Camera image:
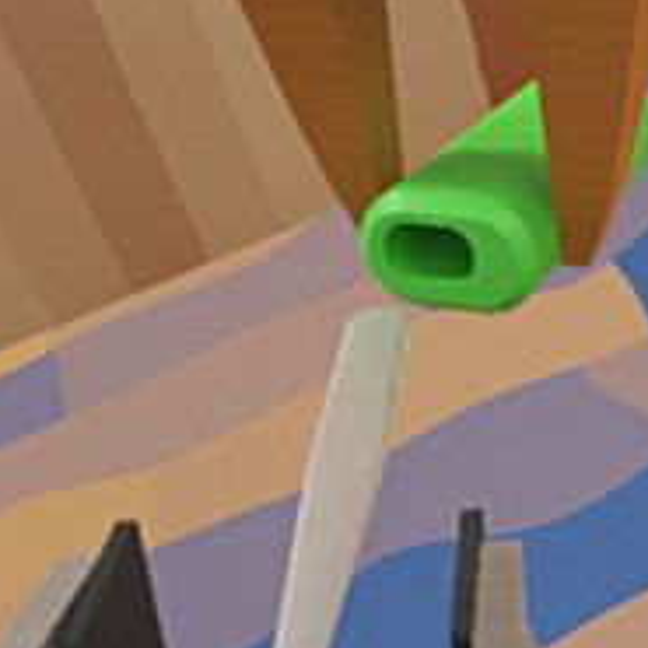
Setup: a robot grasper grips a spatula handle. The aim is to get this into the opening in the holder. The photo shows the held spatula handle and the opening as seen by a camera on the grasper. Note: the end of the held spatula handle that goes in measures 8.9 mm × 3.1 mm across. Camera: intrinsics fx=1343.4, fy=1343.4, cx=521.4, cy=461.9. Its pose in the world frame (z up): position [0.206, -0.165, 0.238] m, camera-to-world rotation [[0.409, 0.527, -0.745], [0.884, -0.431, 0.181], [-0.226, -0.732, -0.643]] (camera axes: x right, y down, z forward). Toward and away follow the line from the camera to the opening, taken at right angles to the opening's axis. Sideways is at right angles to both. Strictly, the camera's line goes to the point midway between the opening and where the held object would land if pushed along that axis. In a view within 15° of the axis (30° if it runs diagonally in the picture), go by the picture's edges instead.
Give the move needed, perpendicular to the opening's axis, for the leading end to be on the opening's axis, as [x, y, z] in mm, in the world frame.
[1.3, 2.9, 4.5]
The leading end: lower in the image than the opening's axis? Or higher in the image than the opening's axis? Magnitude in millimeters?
lower, 2 mm
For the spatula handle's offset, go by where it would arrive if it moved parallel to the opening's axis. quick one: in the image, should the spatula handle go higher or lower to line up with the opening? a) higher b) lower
a
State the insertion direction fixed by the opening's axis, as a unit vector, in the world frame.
[-0.71, 0.67, -0.23]
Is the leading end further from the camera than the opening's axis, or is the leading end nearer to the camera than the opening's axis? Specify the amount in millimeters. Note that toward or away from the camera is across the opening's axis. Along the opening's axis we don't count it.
further, 5 mm
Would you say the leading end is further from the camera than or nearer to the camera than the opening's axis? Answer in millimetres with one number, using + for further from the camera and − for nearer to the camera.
5
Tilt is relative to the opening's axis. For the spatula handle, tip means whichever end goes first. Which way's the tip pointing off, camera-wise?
Away from the camera.
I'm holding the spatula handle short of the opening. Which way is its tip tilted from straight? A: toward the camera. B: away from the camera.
B
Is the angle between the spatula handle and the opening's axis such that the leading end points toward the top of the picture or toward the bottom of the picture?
up
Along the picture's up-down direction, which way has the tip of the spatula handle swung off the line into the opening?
Upward
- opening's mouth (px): (428, 253)
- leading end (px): (382, 314)
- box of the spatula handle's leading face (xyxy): [364, 307, 401, 320]
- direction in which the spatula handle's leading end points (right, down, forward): [0.01, -0.49, 0.87]
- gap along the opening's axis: 11 mm
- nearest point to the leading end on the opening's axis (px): (395, 283)
